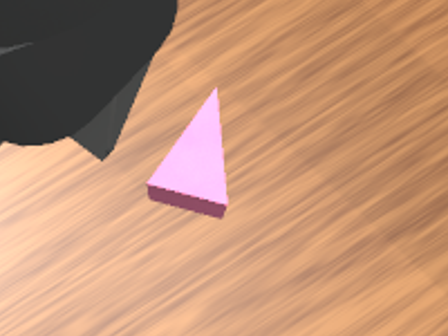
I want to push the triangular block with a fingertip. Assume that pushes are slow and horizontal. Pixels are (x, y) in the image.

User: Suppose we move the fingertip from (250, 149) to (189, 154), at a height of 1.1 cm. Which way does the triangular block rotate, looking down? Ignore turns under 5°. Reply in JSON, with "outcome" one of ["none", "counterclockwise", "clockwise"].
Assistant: {"outcome": "counterclockwise"}
